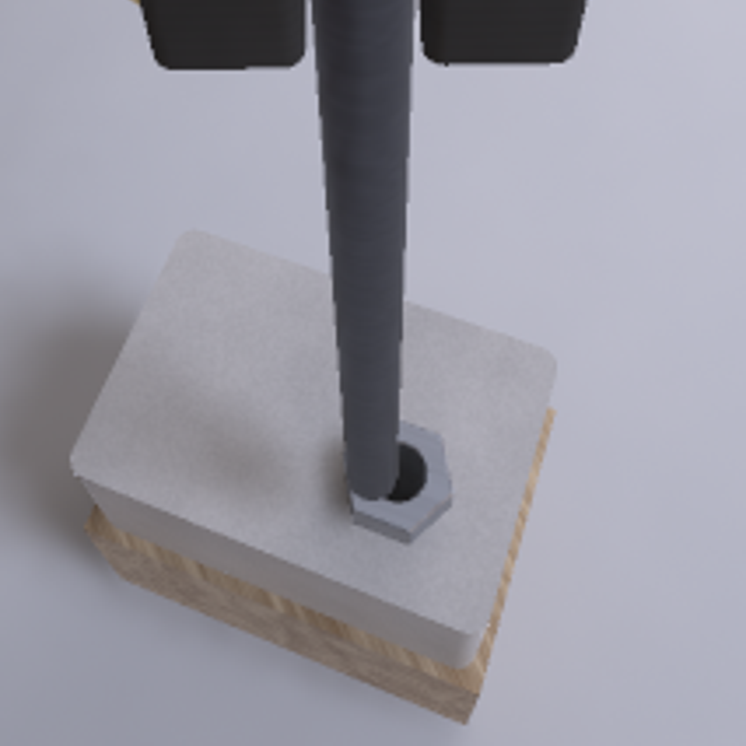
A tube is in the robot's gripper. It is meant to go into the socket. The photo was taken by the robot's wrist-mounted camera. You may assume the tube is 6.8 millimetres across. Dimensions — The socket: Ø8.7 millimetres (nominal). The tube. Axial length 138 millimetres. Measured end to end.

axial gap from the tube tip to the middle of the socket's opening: 19 mm
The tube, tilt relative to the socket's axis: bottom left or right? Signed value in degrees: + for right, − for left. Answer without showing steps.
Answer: 0
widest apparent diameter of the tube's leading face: 52 px
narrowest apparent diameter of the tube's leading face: 50 px
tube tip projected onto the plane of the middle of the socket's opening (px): (372, 511)
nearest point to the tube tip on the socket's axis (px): (399, 431)
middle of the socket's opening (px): (397, 471)
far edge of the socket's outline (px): (397, 442)
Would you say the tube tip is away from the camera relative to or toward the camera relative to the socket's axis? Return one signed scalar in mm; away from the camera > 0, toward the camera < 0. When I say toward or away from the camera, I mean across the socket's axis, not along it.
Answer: -6
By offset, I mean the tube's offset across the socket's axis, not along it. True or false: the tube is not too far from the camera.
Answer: True
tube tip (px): (371, 474)
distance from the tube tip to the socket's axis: 7 mm
